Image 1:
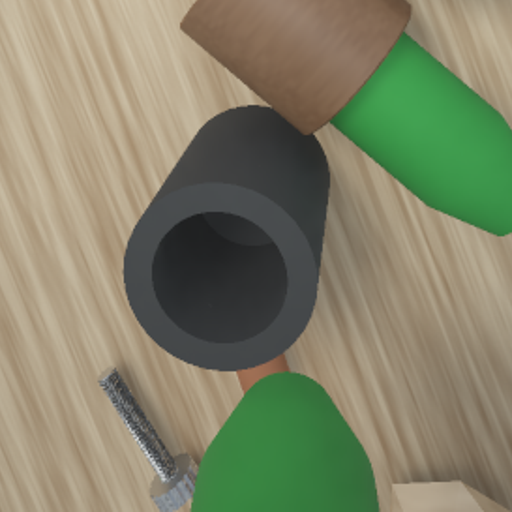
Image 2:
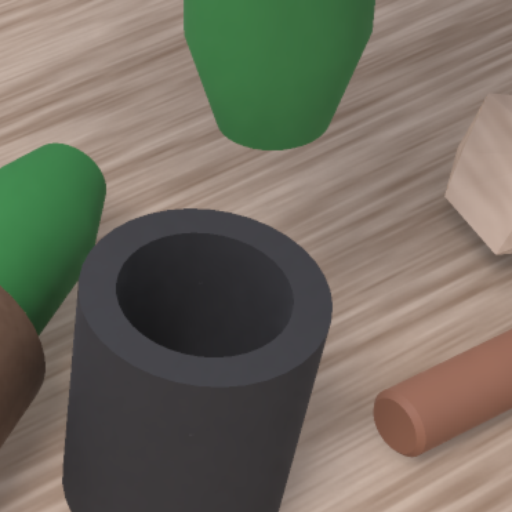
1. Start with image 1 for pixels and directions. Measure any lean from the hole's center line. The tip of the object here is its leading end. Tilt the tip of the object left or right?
Right
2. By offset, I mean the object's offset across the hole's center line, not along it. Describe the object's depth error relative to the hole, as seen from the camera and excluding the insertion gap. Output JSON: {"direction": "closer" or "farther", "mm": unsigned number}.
{"direction": "farther", "mm": 8.5}
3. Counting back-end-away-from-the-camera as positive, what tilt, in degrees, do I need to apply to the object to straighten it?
7 degrees
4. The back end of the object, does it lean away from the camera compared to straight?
No
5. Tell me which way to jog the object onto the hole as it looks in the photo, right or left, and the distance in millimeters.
Left, 16.7 millimeters
